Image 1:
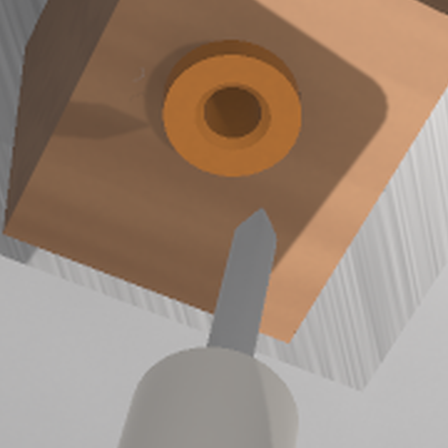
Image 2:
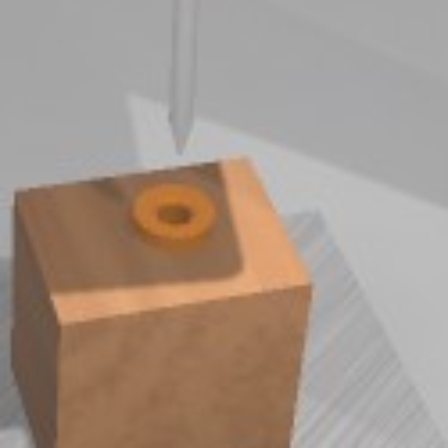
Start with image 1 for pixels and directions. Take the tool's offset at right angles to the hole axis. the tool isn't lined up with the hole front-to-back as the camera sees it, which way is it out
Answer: back, away from the camera

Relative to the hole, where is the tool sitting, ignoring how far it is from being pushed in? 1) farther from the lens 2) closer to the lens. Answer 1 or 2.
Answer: 1

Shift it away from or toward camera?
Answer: Toward

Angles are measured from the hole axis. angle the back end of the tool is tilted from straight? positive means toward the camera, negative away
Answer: +6°

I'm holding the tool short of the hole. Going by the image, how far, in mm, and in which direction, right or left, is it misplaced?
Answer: 1.8 mm, right

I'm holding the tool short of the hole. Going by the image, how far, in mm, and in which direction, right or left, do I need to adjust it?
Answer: 1.8 mm, left

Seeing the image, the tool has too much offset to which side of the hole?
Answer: The right

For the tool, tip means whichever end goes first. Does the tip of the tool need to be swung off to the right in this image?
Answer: No.

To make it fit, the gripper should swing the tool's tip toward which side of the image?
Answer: Left

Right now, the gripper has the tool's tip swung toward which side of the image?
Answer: Right
